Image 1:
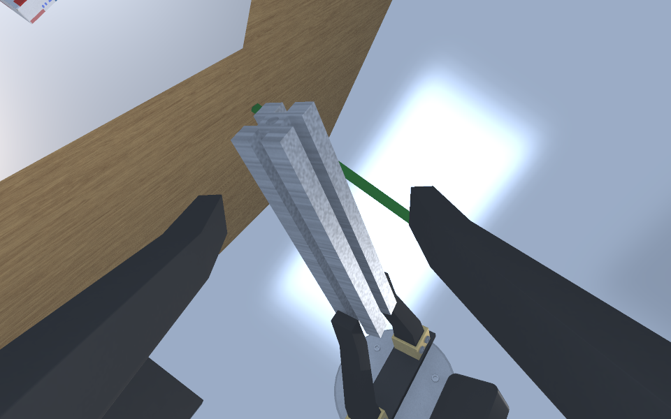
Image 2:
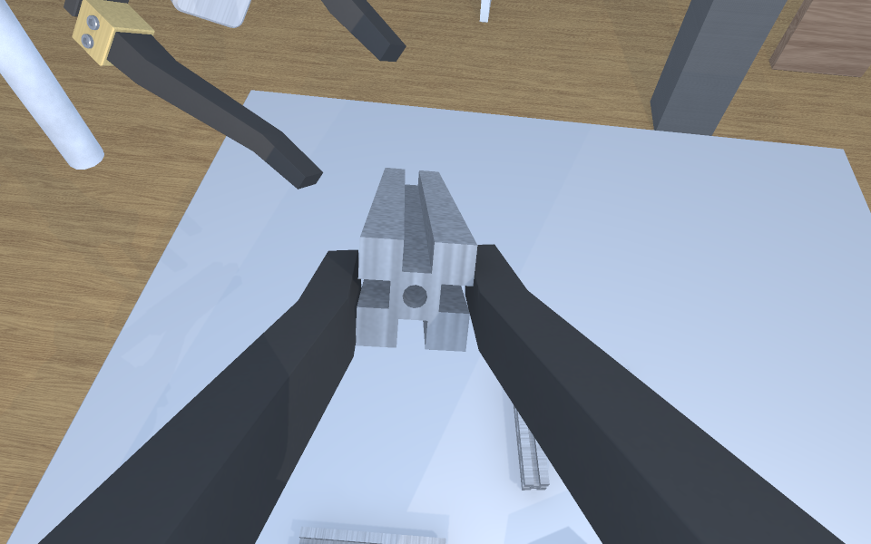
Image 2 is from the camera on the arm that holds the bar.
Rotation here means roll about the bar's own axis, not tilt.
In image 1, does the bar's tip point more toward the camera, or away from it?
toward
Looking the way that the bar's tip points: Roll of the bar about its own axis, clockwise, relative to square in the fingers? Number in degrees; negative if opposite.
+7
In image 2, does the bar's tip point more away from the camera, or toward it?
away
